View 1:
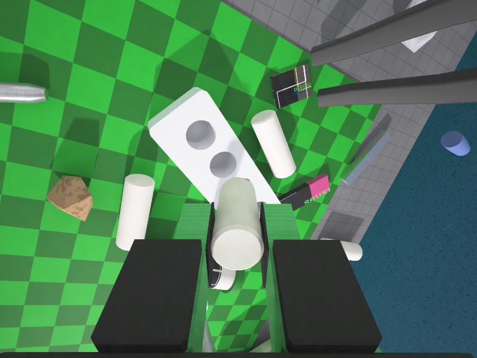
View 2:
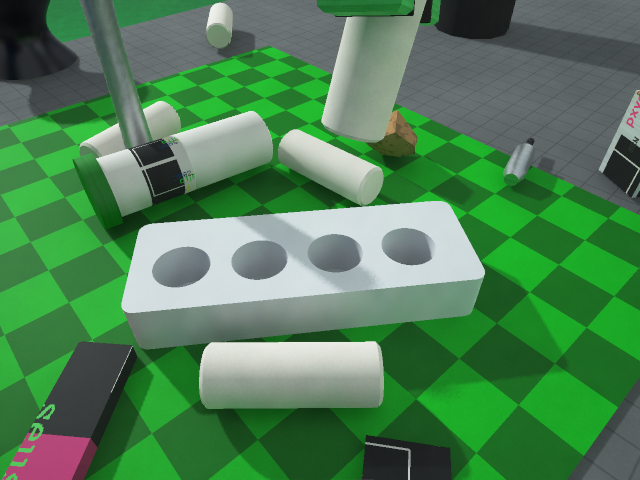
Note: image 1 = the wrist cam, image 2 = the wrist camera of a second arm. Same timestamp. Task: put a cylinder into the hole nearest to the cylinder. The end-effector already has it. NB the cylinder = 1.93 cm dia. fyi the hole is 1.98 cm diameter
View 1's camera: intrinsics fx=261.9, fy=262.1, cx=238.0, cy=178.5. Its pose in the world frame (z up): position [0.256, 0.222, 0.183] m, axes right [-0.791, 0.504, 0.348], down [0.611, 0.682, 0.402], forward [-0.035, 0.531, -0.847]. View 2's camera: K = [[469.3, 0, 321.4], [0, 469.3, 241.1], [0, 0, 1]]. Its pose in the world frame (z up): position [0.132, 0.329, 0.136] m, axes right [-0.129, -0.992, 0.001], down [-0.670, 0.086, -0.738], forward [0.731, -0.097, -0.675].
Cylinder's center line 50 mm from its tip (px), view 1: (237, 245)

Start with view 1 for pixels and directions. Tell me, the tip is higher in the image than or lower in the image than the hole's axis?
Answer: Higher

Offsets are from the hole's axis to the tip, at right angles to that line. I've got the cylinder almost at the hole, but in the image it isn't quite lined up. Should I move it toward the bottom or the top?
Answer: bottom

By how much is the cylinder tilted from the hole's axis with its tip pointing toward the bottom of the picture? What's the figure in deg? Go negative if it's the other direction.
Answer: 6

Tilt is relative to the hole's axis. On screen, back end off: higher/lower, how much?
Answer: Higher, 6°

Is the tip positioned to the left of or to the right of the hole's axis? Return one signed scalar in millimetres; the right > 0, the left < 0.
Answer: -6.0

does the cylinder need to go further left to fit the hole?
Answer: no
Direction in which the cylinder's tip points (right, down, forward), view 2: [-0.24, 0.87, 0.43]
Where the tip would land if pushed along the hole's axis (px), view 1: (215, 163)
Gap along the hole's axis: 45.1 mm
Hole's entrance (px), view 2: (335, 252)
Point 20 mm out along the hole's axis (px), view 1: (232, 176)
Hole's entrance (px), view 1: (223, 165)
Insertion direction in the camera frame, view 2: [0.00, 0.74, 0.68]
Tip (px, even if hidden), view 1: (237, 193)
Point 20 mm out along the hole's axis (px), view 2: (336, 208)

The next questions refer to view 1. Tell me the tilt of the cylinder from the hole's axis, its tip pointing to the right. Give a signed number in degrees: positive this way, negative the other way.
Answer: 20
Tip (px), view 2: (351, 132)
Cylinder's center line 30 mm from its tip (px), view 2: (381, 26)
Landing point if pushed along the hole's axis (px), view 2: (346, 243)
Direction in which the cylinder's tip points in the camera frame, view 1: [0.00, -0.33, 0.94]

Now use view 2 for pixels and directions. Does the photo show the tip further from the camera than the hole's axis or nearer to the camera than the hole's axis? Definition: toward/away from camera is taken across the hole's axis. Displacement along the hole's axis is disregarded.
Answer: Further

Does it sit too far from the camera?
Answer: Yes.
